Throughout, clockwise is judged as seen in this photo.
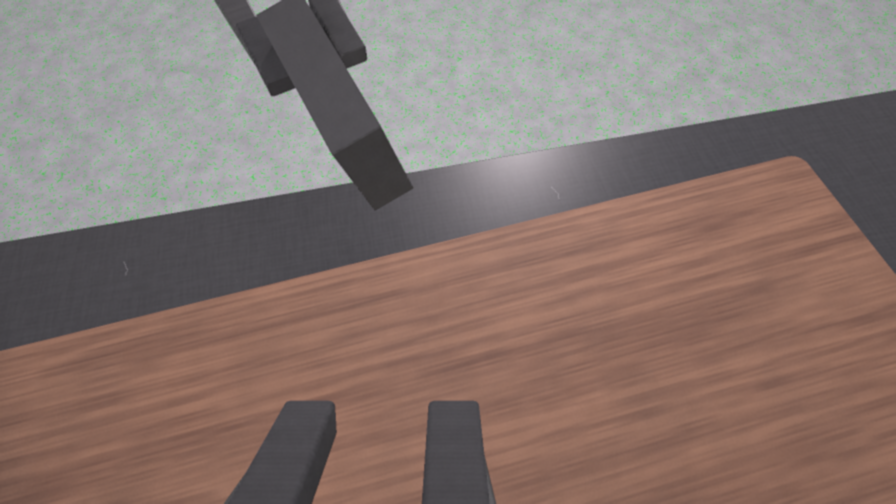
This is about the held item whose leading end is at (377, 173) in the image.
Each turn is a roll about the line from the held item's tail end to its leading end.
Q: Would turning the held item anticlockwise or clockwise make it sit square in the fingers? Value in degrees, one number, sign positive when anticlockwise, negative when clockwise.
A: -12.4

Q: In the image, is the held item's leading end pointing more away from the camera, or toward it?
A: toward
